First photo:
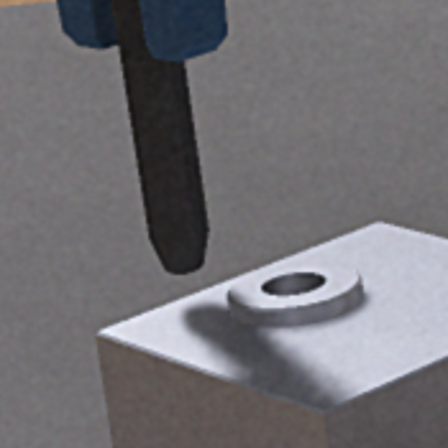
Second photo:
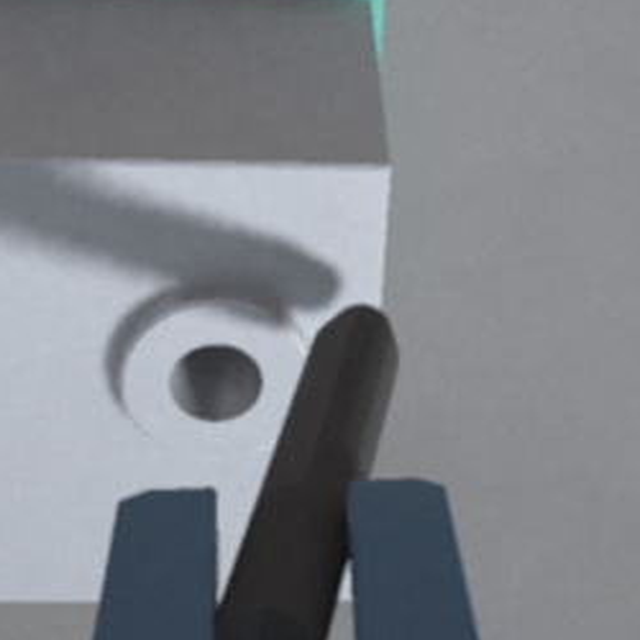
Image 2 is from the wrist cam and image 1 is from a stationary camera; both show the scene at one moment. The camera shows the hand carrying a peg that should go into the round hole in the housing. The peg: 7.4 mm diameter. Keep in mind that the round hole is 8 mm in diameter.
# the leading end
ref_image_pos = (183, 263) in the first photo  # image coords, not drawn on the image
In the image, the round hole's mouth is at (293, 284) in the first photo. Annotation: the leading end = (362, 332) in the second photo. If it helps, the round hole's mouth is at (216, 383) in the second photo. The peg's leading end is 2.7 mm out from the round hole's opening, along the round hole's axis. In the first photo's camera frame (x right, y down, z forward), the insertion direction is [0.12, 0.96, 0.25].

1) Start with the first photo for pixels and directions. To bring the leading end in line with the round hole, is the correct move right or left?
right
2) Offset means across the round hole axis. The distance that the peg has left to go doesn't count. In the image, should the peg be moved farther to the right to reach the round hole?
Yes
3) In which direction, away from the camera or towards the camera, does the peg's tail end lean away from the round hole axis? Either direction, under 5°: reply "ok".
towards
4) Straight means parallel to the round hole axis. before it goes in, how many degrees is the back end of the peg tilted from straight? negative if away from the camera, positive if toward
+13.8°
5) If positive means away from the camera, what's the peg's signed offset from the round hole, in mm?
+5.6 mm
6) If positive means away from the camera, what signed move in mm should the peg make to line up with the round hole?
-5.6 mm
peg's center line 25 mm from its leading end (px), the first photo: (156, 85)
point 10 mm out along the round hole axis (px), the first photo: (283, 205)
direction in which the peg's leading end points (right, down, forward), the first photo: [0.10, 0.87, 0.47]
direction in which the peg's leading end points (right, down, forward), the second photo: [0.10, -0.21, 0.97]
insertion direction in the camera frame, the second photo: [-0.08, -0.36, 0.93]
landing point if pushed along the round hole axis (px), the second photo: (360, 313)
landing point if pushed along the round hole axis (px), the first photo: (186, 283)
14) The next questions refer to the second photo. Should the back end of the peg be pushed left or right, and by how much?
Right, 10.7°
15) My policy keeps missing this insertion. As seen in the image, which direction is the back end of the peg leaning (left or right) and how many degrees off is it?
Left, 10.7 degrees
